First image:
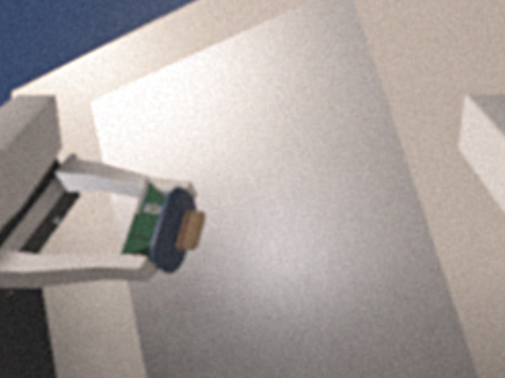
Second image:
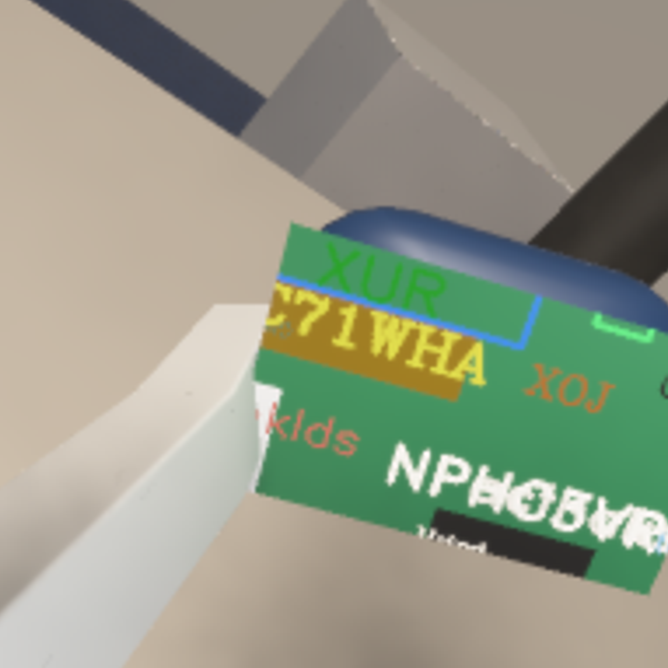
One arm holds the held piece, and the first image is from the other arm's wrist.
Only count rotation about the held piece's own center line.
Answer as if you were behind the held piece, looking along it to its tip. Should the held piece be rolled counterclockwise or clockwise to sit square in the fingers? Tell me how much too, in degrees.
18 degrees counterclockwise

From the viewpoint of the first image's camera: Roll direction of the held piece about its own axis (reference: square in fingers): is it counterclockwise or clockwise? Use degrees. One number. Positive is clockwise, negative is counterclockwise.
-18

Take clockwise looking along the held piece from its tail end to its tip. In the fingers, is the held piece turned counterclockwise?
No
